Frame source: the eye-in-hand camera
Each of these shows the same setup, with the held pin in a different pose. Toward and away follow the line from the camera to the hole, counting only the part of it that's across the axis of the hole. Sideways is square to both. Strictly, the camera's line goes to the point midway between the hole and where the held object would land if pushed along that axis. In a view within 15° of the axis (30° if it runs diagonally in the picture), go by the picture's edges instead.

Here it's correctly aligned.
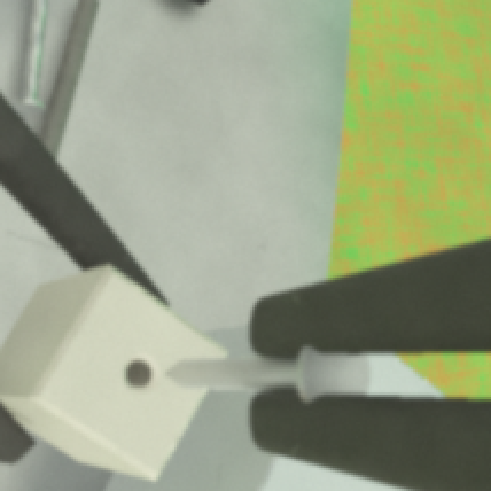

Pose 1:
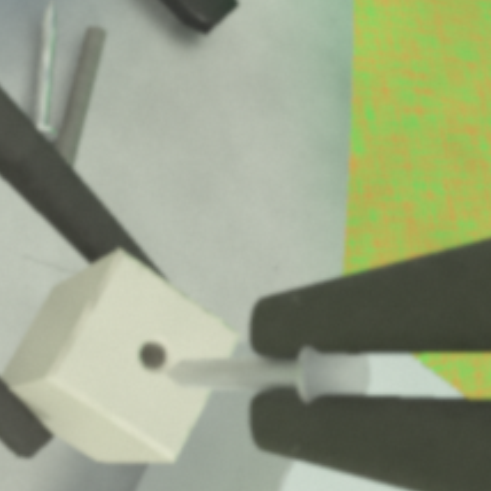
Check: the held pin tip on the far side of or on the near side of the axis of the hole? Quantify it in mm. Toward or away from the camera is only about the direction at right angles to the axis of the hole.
2.7 mm to the near side

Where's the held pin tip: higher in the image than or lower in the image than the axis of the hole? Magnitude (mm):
2.7 mm lower

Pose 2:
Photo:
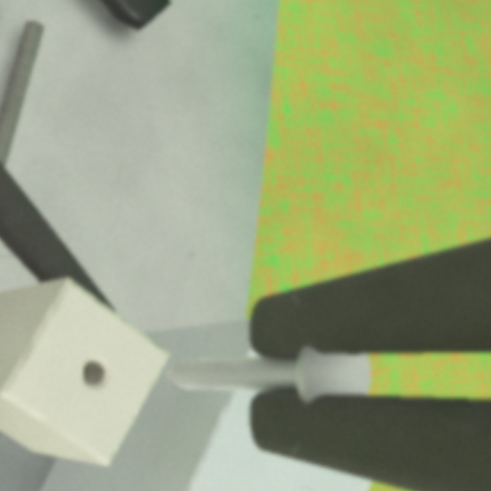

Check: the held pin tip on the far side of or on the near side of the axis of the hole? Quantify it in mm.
3.5 mm to the near side

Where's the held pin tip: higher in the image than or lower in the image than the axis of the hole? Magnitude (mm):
0.0 mm

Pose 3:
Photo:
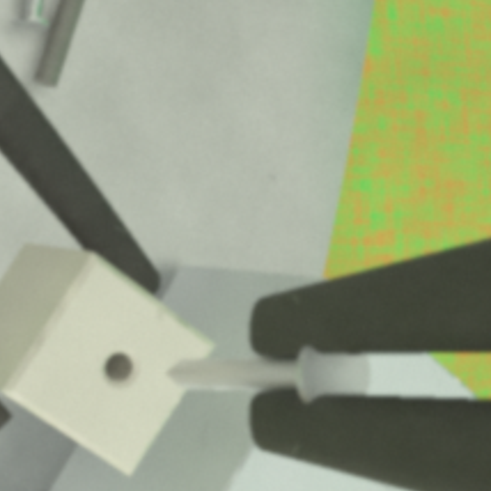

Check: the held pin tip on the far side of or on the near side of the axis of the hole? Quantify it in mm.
4.4 mm to the far side

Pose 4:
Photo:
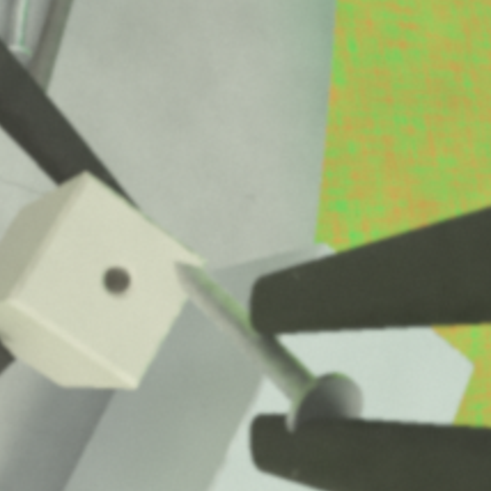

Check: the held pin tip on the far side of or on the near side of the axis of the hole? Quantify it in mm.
2.9 mm to the far side

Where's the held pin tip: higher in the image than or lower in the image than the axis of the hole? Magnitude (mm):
0.4 mm higher

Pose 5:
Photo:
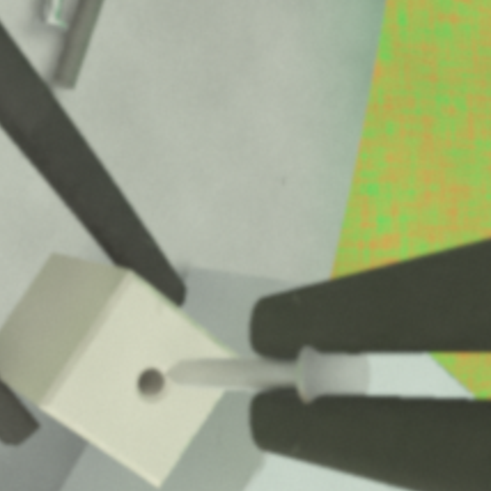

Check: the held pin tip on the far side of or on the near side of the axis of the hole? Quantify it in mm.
1.0 mm to the near side

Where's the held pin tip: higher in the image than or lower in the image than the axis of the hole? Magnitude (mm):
1.8 mm higher

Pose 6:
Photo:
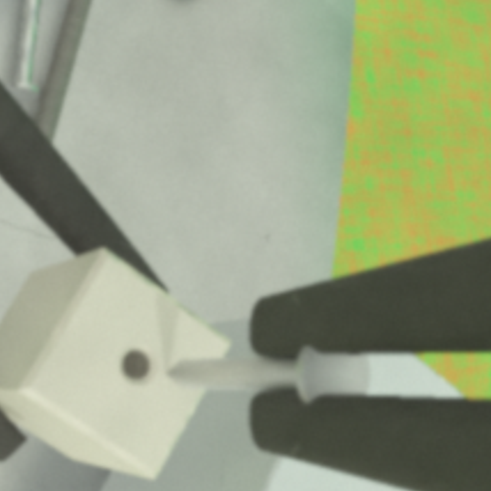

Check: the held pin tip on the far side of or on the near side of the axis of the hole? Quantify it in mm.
3.7 mm to the far side

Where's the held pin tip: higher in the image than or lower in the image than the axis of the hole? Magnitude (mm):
1.1 mm lower

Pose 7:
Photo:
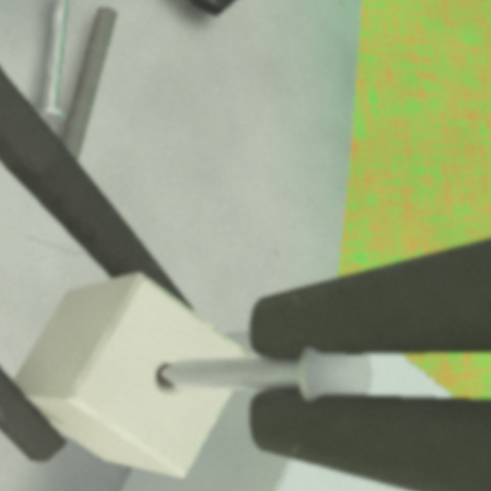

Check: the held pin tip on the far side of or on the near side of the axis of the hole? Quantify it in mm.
6.9 mm to the near side

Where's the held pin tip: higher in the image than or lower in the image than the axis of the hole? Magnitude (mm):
0.3 mm higher
